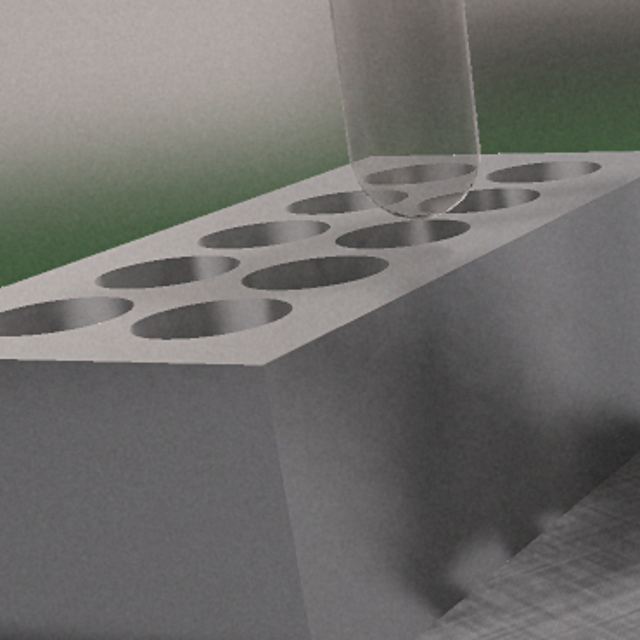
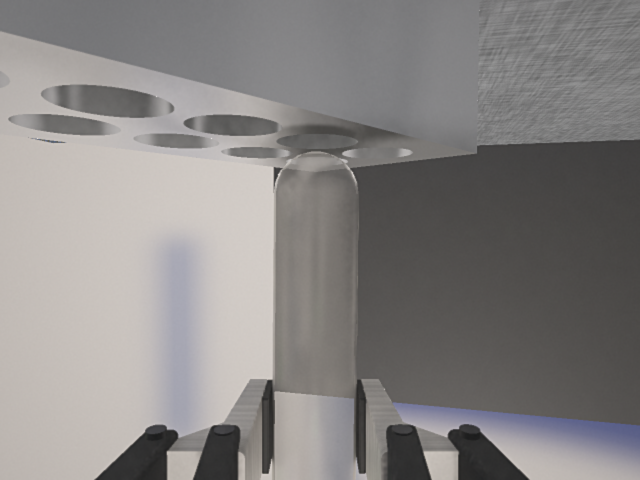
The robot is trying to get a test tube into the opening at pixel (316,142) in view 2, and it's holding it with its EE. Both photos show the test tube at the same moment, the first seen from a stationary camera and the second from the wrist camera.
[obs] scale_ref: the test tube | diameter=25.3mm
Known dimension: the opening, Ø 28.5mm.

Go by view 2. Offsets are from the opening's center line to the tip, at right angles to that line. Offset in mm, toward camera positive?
22.6 mm

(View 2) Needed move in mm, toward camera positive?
-22.6 mm

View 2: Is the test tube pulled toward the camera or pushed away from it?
pulled
